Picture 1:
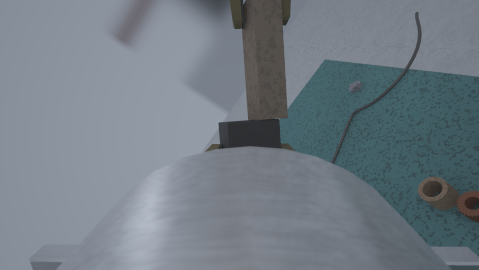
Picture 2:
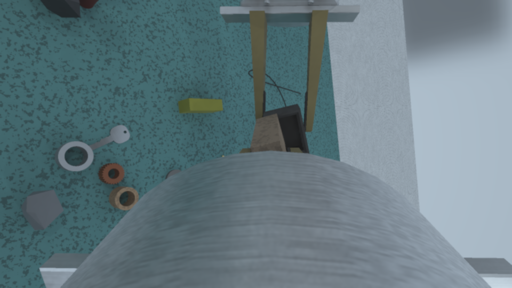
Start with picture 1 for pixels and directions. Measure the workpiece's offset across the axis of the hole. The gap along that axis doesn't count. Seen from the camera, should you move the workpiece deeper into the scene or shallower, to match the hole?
Deeper
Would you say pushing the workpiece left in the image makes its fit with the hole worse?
No
